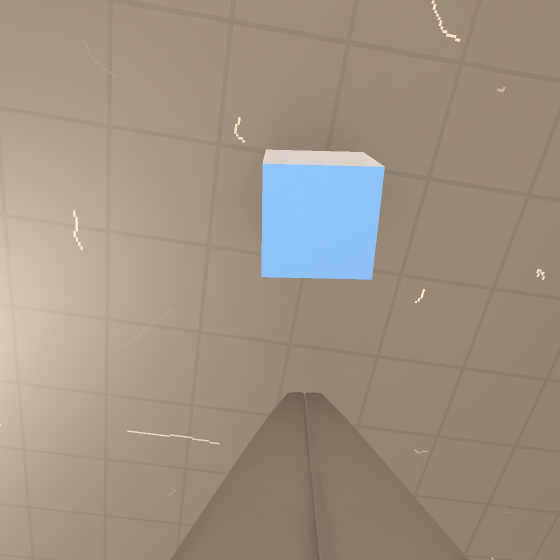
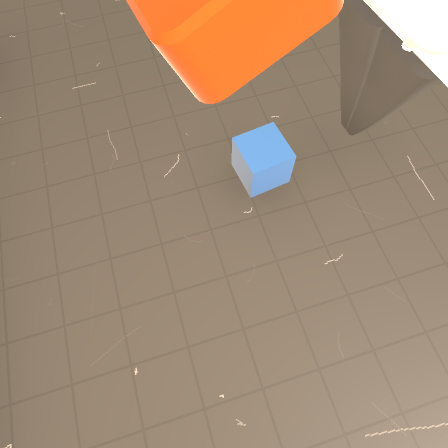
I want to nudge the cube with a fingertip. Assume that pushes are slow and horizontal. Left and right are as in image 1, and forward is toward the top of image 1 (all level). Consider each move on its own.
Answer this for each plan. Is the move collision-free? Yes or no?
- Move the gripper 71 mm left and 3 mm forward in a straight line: Yes
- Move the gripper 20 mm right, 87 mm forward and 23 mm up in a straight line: No
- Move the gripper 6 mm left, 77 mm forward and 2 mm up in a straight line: No
